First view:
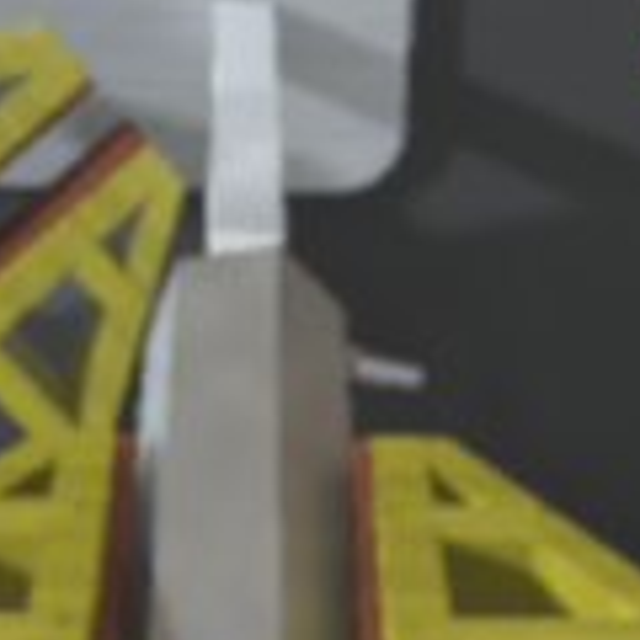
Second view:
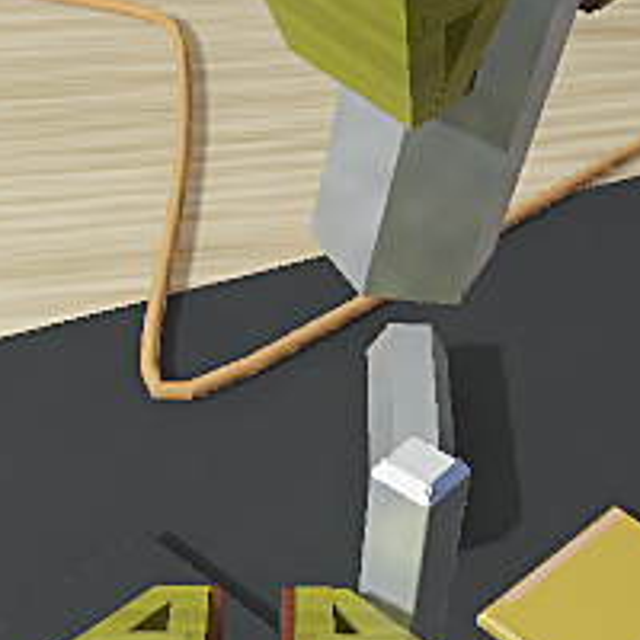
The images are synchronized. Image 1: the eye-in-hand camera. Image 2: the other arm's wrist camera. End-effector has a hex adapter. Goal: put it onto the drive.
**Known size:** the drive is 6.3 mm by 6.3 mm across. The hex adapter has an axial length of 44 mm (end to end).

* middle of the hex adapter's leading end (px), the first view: (245, 322)
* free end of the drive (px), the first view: (246, 274)
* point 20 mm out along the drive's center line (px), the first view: (246, 378)
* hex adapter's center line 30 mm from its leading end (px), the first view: (240, 597)
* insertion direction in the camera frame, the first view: [-0.06, -0.42, 0.91]
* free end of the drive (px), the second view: (422, 461)
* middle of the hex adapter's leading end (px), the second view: (401, 246)
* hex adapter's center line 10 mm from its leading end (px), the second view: (431, 137)
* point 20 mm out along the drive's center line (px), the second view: (449, 265)
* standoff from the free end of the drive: 19.7 mm
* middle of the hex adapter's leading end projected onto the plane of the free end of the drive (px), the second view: (381, 439)
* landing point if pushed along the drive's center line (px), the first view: (244, 225)
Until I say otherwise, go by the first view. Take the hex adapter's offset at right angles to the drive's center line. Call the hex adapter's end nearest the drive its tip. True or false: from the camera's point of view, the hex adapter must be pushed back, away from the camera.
True
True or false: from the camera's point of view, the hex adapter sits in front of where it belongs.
True
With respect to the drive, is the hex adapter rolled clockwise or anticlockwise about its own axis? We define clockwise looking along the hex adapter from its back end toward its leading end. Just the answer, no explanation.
anticlockwise
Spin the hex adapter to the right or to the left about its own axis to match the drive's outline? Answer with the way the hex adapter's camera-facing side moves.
right
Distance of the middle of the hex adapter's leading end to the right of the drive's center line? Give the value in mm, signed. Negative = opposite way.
-0.1
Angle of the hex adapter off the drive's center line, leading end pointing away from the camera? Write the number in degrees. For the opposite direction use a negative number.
-9
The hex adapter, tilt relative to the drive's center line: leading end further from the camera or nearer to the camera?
nearer
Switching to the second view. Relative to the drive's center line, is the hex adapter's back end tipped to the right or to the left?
right
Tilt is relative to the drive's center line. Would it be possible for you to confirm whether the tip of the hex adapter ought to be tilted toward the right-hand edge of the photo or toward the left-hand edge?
It ought to be tilted toward the right-hand edge.
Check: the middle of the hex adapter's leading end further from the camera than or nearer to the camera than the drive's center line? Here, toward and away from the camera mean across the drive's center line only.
further
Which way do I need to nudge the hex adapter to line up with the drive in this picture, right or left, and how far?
Right, 3.7 mm
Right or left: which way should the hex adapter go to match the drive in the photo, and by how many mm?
Right, 3.7 mm
